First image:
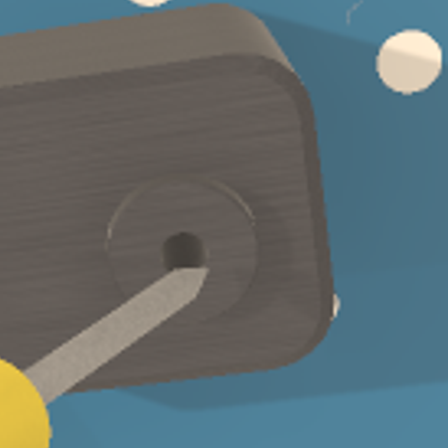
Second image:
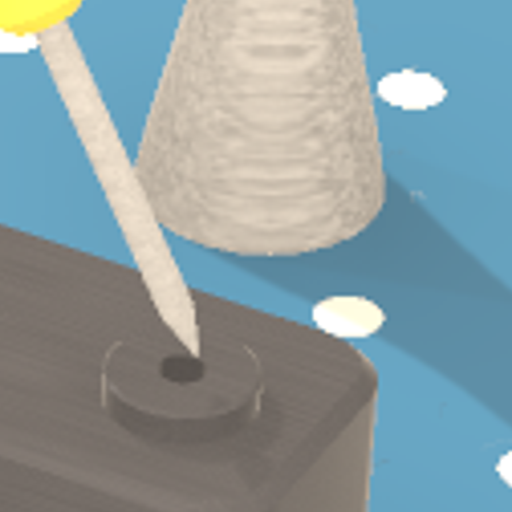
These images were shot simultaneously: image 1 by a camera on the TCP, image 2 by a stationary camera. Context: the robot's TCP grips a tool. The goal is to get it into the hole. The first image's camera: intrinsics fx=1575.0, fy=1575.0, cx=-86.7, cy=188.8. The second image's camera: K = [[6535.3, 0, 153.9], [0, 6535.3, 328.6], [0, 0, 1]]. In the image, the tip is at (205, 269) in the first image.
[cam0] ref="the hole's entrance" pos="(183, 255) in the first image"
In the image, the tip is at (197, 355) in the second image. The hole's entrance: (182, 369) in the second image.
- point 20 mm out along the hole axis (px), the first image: (195, 317)
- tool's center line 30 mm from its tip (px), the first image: (59, 370)
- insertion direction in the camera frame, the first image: [0.11, -0.26, 0.96]
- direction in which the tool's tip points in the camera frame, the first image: [0.59, -0.27, 0.76]
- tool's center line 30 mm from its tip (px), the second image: (81, 97)
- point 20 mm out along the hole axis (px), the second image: (192, 206)
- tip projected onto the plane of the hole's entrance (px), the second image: (196, 379)
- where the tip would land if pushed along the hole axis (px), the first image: (203, 260)
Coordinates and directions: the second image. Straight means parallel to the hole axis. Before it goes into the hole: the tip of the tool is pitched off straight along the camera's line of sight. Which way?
Toward the lens
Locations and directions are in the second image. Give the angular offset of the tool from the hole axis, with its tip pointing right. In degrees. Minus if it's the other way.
26
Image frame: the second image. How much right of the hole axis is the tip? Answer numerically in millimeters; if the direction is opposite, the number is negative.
1.5
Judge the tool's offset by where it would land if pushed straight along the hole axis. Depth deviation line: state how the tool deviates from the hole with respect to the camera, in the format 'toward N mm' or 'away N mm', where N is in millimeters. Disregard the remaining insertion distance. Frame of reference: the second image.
toward 1.7 mm
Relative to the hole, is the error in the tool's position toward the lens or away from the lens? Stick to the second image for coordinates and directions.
Toward the lens
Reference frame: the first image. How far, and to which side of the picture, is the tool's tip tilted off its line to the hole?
30° to the right
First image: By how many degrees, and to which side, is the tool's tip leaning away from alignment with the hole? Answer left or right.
30 degrees, right
